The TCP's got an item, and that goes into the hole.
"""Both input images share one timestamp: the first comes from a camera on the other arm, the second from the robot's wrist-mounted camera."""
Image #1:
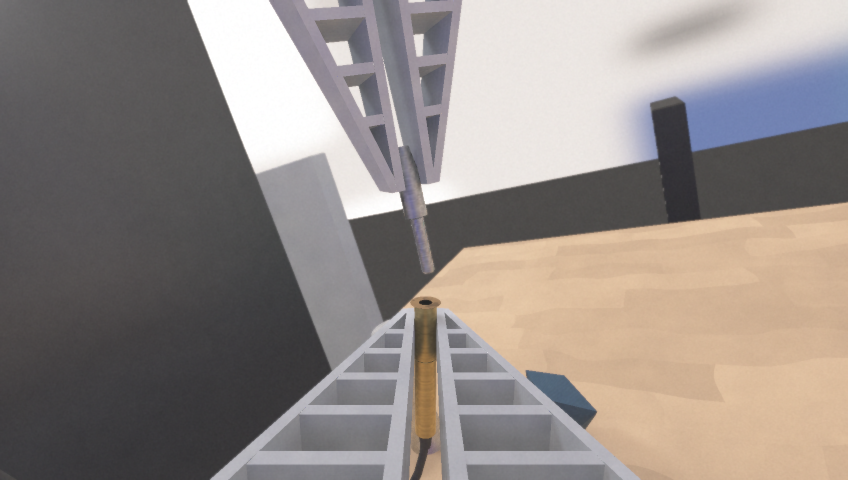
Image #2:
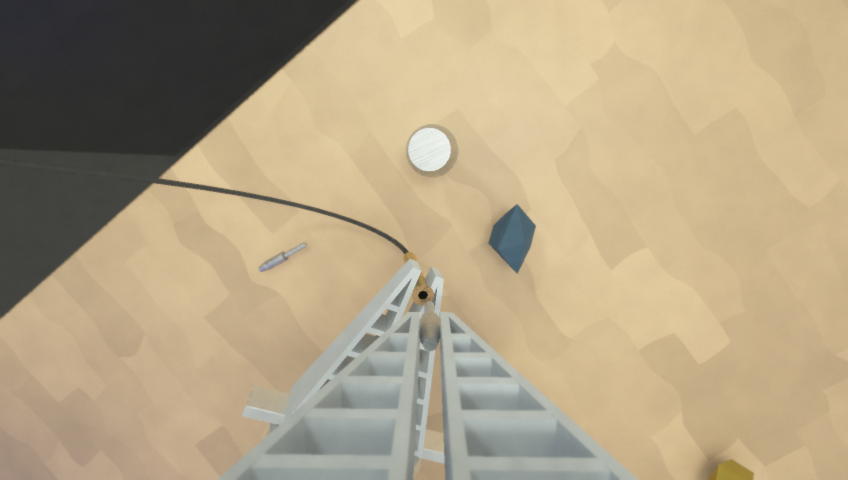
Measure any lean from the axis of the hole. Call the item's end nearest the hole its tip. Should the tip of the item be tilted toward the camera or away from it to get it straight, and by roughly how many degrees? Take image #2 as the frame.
Toward the camera, 12°
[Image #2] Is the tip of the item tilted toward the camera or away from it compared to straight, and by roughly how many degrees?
Away from the camera, 12°
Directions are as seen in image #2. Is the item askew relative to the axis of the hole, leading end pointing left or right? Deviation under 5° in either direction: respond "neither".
right
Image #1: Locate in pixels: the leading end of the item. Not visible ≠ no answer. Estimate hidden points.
x=428, y=272
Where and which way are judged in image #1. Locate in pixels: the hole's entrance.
x=425, y=302
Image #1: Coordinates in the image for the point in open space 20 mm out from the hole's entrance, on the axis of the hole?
x=425, y=241
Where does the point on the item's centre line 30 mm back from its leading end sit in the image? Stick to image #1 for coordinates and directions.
x=407, y=178
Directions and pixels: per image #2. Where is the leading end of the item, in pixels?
x=429, y=305
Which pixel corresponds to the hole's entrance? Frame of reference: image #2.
x=422, y=295
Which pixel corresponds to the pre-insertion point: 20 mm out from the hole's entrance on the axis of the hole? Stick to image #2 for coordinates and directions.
x=430, y=317
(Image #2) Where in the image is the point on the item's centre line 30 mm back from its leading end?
x=429, y=332
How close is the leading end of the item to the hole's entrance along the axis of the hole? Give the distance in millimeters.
9.9 mm
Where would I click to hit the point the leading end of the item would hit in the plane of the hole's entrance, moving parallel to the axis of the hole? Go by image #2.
x=425, y=294
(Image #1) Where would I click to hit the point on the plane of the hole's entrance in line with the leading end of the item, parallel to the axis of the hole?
x=428, y=301
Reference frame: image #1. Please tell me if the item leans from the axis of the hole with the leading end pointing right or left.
right
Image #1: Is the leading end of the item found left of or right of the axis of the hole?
right
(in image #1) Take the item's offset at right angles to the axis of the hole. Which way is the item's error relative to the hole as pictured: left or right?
Right
